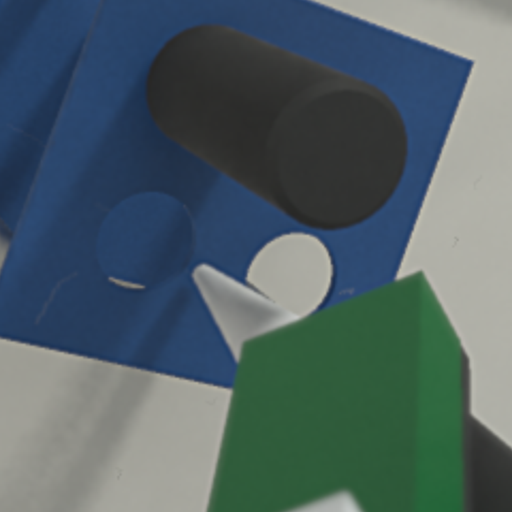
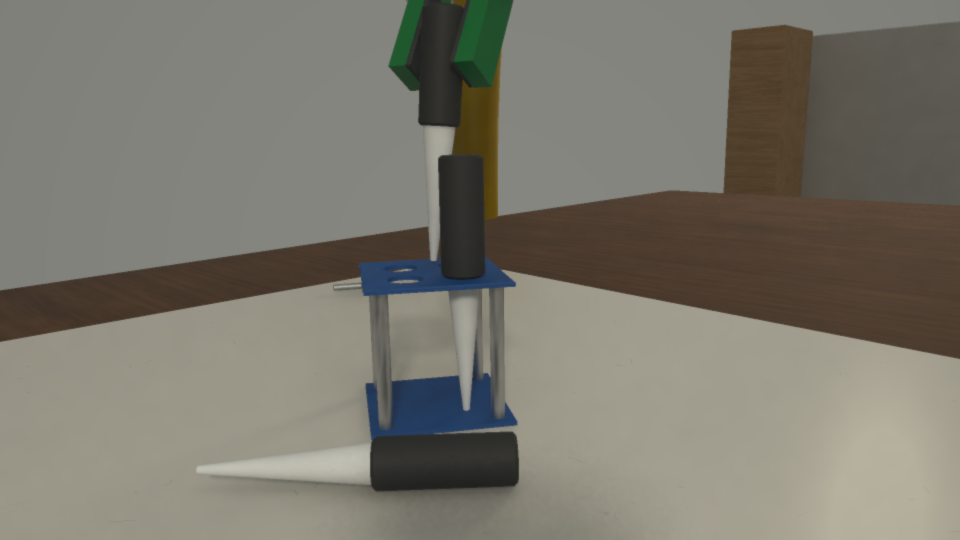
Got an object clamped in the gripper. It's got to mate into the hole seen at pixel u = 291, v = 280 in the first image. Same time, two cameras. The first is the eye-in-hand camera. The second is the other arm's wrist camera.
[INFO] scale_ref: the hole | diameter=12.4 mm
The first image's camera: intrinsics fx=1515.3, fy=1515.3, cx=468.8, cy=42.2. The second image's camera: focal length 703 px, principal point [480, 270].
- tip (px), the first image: [202, 274]
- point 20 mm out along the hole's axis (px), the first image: [356, 328]
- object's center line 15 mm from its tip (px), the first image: [236, 308]
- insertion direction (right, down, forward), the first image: [-0.48, -0.14, 0.87]
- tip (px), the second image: [433, 260]
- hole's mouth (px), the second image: [400, 268]
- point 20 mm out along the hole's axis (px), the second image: [397, 214]
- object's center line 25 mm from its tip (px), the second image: [436, 193]
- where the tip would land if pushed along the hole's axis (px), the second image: [433, 265]
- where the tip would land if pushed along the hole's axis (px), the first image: [197, 270]

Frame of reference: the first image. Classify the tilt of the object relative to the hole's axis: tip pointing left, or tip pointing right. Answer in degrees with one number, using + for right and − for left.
+4

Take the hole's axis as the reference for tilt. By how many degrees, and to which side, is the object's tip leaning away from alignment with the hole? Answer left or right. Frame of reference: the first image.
4 degrees, right

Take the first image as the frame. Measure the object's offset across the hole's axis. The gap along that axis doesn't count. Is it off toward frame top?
Yes

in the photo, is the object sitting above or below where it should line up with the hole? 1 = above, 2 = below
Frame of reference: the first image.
1

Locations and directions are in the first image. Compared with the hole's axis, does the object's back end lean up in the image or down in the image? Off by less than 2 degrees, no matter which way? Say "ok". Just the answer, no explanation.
ok

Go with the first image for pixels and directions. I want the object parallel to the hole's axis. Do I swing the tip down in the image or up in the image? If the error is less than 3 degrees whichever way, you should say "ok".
ok
